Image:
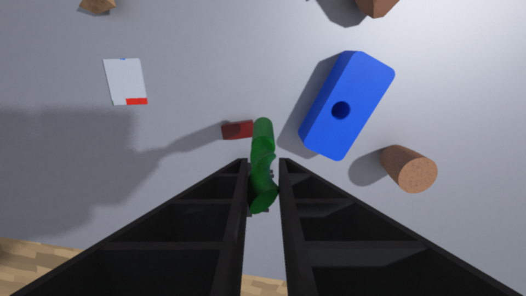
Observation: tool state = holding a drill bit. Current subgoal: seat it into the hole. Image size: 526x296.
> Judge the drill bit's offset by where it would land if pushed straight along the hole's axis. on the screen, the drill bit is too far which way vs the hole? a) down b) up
a

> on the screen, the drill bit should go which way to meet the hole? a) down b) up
b

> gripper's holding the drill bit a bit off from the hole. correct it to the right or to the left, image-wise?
to the right

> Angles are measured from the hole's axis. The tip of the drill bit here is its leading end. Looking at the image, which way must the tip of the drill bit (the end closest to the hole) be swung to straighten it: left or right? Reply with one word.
left
